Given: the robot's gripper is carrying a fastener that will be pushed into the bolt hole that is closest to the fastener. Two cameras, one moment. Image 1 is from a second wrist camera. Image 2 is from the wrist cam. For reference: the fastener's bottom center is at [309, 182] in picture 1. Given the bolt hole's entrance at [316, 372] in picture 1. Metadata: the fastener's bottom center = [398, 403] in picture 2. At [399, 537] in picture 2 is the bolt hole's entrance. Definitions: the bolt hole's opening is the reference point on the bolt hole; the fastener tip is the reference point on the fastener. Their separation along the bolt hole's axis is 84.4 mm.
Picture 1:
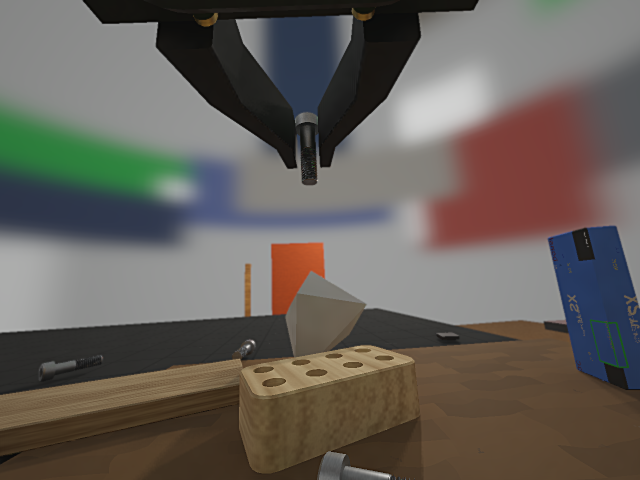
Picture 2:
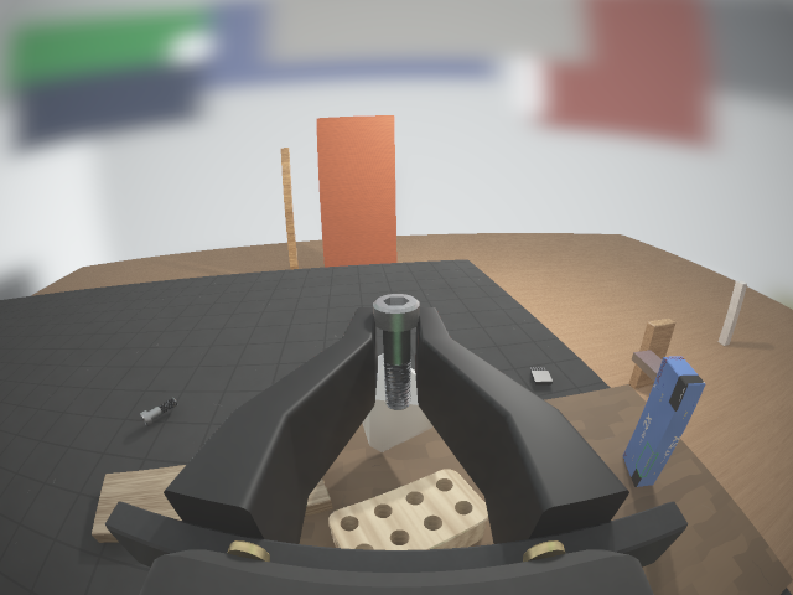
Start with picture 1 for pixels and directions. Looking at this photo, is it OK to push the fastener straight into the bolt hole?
Yes. It's lined up and straight, so guide it straight in.

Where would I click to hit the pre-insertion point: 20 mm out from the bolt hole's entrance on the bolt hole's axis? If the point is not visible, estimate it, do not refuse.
[314, 322]

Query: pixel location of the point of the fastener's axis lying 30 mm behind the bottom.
[307, 126]

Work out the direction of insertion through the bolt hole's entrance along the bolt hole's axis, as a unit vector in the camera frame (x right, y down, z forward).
[0.05, 0.98, -0.19]

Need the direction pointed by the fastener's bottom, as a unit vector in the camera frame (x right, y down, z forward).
[0.05, 0.98, -0.19]

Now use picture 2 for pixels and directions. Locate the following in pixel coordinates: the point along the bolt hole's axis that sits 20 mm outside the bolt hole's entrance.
[399, 515]

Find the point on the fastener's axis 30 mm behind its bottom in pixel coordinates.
[396, 315]

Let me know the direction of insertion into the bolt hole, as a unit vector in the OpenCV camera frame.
[0.02, 0.93, 0.37]

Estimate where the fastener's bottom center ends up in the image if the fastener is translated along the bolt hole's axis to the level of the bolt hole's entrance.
[400, 537]

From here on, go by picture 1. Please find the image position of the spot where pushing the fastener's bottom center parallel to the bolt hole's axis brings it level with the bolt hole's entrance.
[317, 372]
